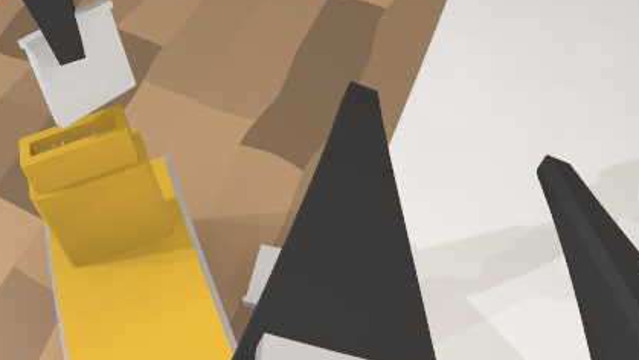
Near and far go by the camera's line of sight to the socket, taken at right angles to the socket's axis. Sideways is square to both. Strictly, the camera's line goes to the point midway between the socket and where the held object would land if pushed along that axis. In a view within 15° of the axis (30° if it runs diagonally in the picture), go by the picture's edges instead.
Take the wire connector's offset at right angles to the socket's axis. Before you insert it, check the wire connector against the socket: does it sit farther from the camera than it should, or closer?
Farther
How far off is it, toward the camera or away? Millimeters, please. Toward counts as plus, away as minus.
-3.2 mm
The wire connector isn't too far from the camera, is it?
Yes, it is.
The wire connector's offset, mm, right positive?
9.5 mm
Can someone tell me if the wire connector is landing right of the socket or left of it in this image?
It's landing right of it.
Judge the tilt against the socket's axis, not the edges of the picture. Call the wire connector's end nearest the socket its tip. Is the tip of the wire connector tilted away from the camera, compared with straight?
No
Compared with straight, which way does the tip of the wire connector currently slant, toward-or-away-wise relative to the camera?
Toward the camera
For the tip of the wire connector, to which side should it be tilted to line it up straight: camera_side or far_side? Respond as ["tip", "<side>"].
["tip", "far_side"]
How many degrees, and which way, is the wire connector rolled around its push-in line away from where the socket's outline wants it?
28° counterclockwise.
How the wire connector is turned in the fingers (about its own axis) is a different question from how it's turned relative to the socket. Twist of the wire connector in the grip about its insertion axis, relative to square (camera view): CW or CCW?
CCW
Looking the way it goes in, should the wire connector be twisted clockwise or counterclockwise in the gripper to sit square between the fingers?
It should be twisted clockwise in the gripper.
